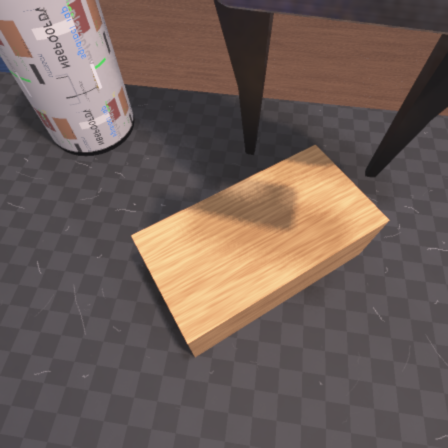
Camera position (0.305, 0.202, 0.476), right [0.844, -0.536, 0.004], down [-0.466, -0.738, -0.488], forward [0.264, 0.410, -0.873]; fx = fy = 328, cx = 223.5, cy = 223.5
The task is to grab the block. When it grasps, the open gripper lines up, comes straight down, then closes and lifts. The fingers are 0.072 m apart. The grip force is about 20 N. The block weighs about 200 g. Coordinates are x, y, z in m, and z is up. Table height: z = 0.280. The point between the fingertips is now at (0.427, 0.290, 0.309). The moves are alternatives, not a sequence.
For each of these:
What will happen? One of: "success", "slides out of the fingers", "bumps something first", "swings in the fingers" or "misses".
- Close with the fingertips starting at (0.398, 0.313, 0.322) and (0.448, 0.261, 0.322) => slides out of the fingers
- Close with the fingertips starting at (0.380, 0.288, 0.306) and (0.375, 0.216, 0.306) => bumps something first
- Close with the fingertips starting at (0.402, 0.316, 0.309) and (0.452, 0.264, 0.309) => slides out of the fingers
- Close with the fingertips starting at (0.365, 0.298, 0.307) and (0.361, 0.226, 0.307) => success
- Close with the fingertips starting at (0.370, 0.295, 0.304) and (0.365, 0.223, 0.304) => success
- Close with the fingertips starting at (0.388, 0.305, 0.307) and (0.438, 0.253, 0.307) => slides out of the fingers
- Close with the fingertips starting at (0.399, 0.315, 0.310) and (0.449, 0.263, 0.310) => slides out of the fingers
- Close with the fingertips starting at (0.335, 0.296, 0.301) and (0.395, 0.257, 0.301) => bumps something first
